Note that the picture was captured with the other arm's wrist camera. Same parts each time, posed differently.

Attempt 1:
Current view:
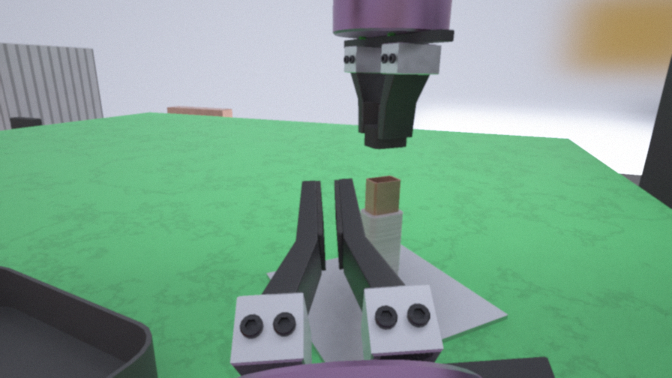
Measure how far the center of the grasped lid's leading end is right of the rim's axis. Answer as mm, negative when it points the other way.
0.0
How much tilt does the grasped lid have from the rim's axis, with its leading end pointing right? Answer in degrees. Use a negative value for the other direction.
0
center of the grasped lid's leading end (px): x=385, y=146
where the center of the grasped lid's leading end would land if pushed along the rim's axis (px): x=383, y=179

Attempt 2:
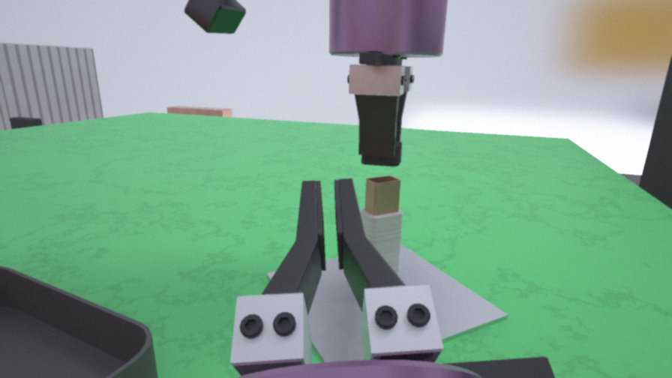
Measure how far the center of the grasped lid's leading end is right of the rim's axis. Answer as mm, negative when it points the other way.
-2.0
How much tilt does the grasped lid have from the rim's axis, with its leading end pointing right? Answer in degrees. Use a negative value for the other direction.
1
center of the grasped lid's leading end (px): x=381, y=162
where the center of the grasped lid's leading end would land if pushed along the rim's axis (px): x=380, y=178

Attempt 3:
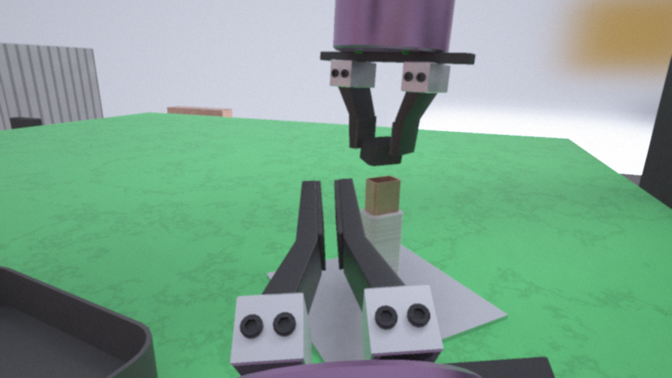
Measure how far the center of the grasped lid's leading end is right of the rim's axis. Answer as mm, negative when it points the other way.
-2.9
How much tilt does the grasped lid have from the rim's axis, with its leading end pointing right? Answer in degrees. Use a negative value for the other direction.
-6
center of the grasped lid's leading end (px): x=380, y=160
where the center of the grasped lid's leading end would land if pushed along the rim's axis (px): x=379, y=179

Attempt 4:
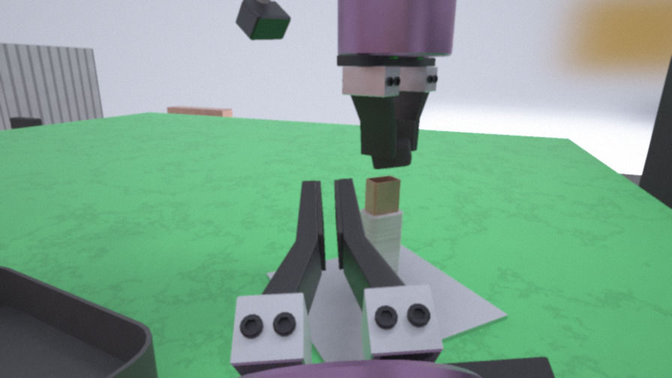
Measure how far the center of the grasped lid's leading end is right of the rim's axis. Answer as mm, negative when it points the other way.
5.9
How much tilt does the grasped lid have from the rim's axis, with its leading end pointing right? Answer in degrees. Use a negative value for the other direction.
12
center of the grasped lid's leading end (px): x=392, y=162
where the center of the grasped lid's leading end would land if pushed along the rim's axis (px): x=391, y=178
